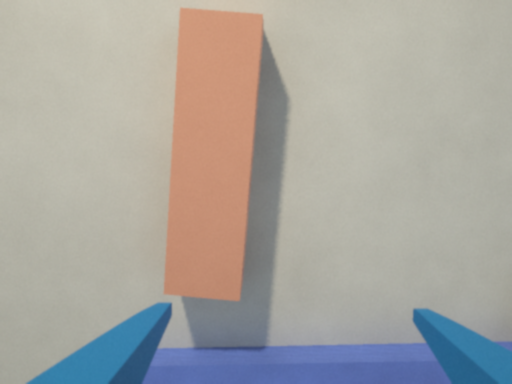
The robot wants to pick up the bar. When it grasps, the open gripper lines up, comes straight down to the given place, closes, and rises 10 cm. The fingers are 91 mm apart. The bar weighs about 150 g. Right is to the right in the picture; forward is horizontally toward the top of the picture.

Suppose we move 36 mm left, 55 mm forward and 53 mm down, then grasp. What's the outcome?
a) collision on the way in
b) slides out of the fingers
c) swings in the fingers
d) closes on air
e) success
d

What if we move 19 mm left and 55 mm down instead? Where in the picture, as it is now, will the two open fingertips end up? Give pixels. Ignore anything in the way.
(159, 265) and (339, 269)

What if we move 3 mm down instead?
(173, 305) and (410, 311)

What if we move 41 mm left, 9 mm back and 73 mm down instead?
(128, 270) and (292, 274)

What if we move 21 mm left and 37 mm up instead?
(73, 357) and (381, 365)

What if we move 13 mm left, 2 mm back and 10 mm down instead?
(146, 303) and (372, 309)

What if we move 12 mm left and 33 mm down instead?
(161, 279) and (361, 284)
